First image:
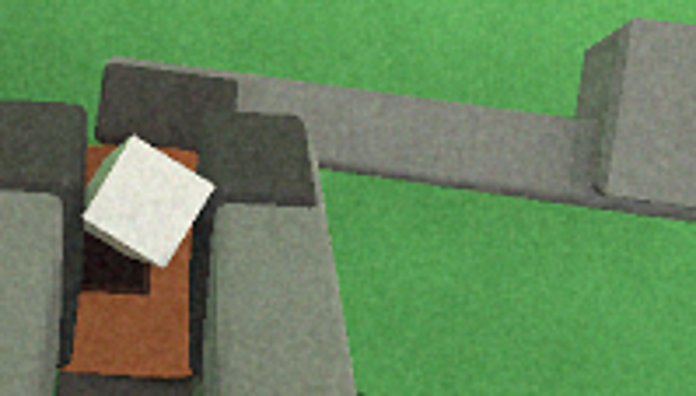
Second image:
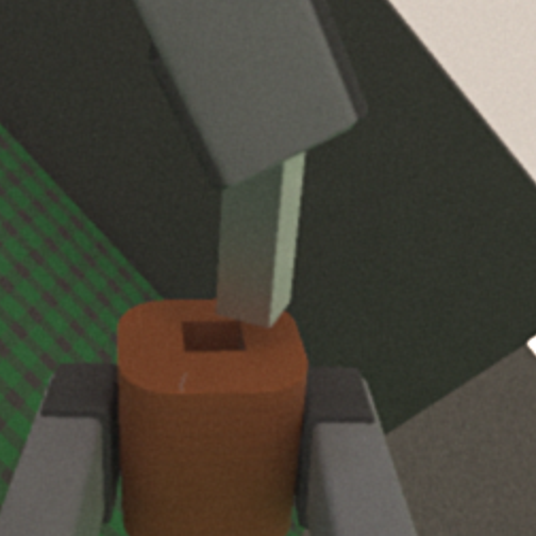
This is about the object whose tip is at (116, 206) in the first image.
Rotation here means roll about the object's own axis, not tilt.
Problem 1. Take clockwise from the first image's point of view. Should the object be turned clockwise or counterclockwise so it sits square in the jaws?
counterclockwise
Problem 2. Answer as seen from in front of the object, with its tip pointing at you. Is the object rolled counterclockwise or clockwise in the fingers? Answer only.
counterclockwise
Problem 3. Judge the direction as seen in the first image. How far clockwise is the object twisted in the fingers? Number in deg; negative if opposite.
29
